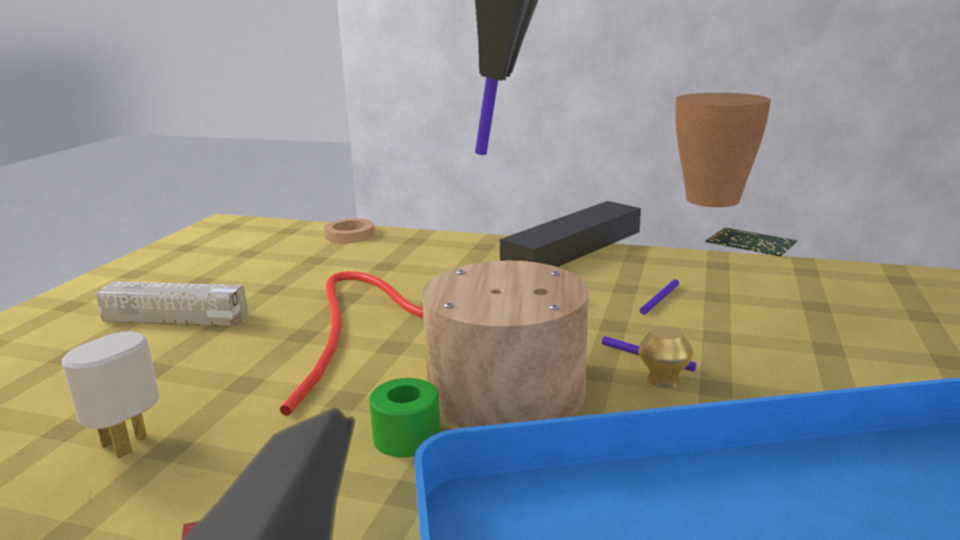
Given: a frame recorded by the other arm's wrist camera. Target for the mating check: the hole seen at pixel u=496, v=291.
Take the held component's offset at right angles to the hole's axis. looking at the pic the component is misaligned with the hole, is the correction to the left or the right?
to the right

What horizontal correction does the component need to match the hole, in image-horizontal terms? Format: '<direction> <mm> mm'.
right 5.4 mm

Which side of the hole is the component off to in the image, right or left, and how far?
Left, 5.4 mm

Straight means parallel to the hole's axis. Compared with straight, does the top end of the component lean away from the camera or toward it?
toward

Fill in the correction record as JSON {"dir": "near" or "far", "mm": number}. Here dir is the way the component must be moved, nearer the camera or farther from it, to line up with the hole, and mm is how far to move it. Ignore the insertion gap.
{"dir": "far", "mm": 19.6}

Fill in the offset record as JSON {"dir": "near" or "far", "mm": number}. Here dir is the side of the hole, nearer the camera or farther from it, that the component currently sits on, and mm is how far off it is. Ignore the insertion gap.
{"dir": "near", "mm": 19.6}

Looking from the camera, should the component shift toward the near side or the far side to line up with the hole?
Far side

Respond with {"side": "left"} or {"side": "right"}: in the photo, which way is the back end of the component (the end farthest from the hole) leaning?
{"side": "right"}

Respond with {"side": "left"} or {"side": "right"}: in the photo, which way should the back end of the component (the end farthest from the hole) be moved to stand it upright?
{"side": "left"}

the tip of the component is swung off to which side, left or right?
left
